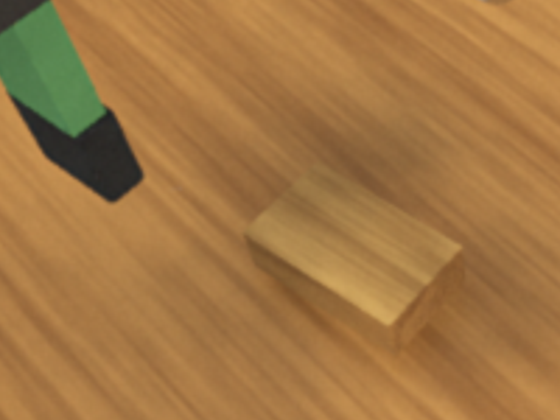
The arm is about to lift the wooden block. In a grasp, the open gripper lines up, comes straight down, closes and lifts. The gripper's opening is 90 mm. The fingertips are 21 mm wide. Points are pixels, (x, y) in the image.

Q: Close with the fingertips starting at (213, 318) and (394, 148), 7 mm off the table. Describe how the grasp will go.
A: It's held firmly, and lifts cleanly.
